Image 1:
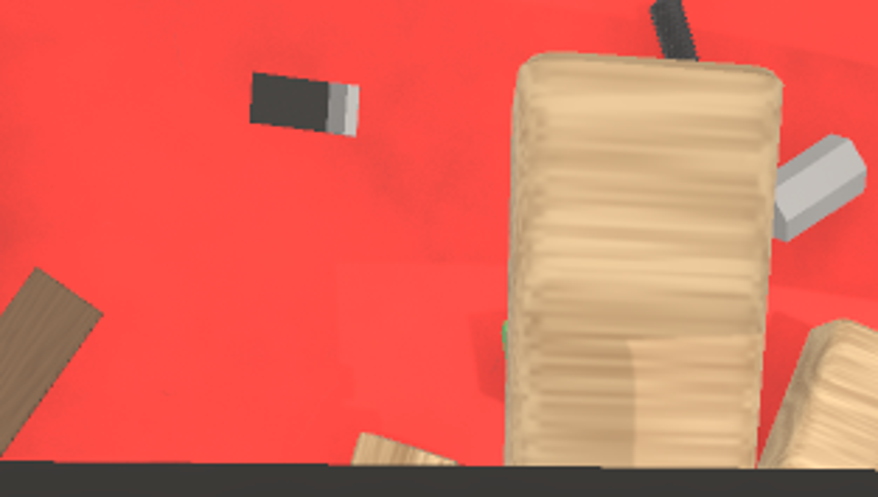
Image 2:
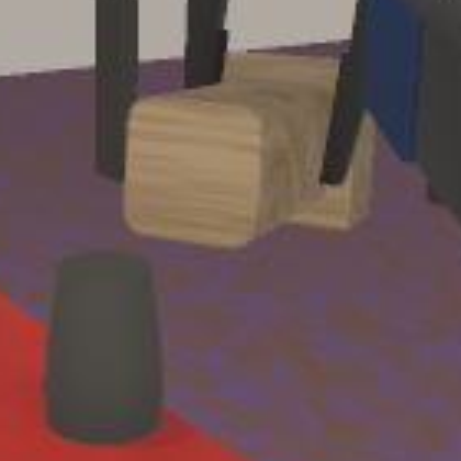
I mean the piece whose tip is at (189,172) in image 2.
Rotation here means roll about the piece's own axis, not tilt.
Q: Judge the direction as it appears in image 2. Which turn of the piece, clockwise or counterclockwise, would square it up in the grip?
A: clockwise
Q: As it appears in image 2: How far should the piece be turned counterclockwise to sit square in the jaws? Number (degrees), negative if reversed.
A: -6
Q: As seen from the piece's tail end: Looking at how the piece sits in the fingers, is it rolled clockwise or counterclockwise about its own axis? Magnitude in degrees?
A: 6° clockwise
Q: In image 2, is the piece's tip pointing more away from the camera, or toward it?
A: toward
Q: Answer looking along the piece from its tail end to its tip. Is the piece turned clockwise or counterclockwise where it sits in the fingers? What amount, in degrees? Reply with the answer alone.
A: 6° clockwise
